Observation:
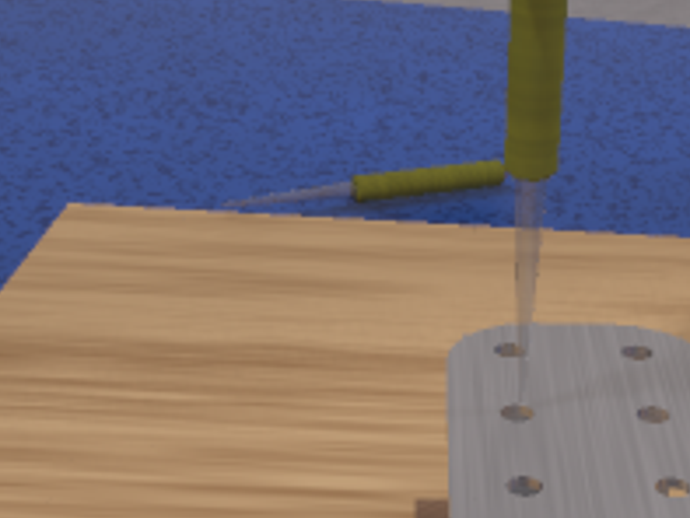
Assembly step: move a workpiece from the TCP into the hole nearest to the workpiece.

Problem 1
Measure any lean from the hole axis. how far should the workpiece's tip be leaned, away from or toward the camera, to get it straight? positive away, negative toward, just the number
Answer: -2°
